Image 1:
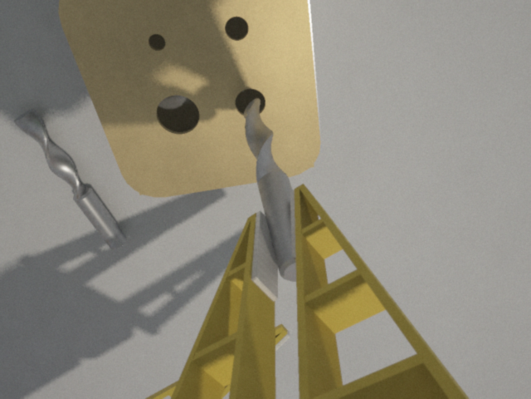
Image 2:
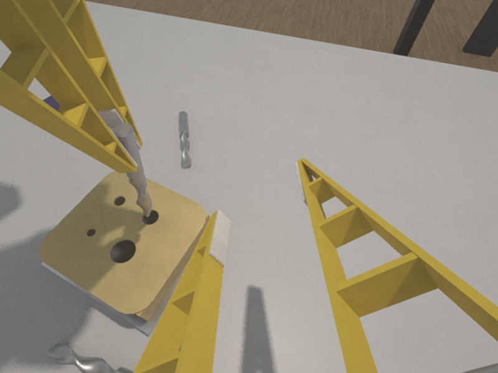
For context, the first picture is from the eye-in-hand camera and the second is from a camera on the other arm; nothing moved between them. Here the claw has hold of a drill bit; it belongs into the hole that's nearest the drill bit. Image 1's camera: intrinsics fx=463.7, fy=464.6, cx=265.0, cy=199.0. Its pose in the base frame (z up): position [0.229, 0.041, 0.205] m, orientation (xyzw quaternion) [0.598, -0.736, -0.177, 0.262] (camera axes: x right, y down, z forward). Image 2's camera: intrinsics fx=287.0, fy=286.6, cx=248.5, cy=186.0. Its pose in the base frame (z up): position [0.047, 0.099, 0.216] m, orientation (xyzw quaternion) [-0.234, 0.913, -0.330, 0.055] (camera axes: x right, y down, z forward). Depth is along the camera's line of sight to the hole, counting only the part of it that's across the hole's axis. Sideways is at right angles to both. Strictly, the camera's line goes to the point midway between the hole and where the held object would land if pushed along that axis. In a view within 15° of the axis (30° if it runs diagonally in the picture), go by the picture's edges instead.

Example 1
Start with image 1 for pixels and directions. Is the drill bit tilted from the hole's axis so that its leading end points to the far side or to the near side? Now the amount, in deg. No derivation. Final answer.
5.8° to the near side
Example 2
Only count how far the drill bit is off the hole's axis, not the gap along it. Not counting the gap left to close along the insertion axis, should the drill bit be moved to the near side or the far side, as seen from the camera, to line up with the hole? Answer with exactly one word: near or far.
far
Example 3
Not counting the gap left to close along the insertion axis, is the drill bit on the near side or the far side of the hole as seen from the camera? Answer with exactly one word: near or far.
near
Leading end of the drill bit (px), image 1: [251, 108]
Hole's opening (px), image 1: [250, 103]
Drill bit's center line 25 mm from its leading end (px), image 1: [263, 148]
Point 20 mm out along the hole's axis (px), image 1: [252, 127]
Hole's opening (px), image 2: [150, 217]
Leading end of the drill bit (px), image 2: [146, 211]
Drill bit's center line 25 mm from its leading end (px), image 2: [140, 190]
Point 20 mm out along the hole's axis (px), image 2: [141, 202]
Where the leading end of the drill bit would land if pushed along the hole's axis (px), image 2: [149, 215]
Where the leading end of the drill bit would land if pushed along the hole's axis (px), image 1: [251, 100]
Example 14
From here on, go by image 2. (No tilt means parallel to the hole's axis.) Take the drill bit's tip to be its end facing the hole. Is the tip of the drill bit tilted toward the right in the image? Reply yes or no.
no
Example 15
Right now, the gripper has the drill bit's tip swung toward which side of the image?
Left
